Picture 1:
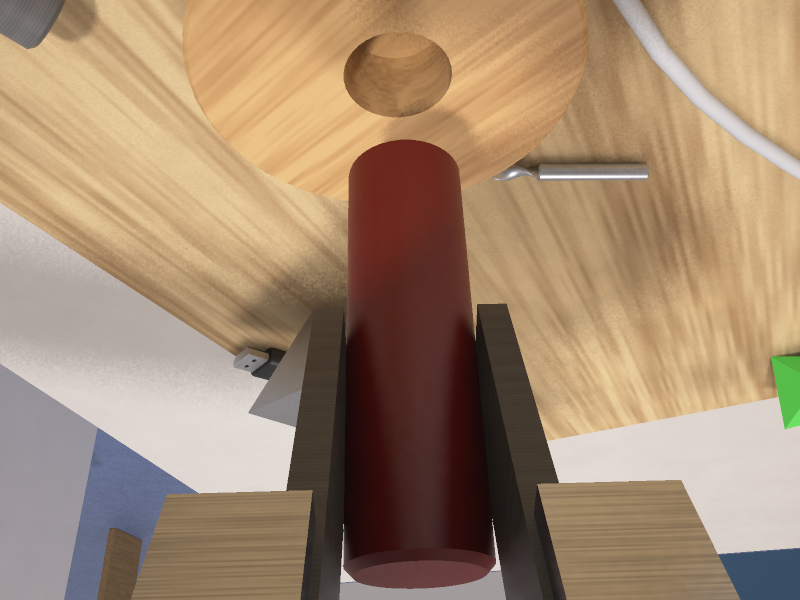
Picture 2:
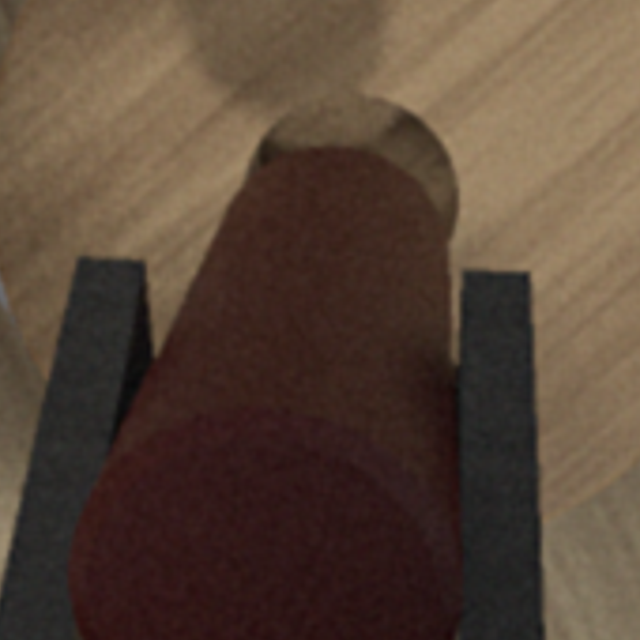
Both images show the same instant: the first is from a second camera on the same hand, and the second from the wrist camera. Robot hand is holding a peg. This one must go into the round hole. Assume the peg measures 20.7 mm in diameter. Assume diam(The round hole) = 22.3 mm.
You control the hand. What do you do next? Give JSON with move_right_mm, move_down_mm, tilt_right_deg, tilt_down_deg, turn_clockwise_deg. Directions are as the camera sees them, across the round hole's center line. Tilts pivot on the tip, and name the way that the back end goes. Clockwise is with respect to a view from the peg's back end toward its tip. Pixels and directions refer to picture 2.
{"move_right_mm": 0.3, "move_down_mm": 0.5, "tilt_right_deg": 0, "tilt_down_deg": 0, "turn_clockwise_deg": 0}
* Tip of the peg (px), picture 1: [404, 174]
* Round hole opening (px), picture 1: [397, 77]
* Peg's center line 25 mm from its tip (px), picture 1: [408, 286]
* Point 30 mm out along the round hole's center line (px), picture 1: [403, 190]
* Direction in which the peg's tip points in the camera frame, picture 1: [-0.03, -0.85, 0.53]
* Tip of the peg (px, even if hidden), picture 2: [332, 256]
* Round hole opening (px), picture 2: [350, 200]
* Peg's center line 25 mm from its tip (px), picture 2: [315, 339]
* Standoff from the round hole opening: 25.8 mm
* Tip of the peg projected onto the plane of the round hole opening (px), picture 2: [347, 195]
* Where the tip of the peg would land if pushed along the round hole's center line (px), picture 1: [399, 79]
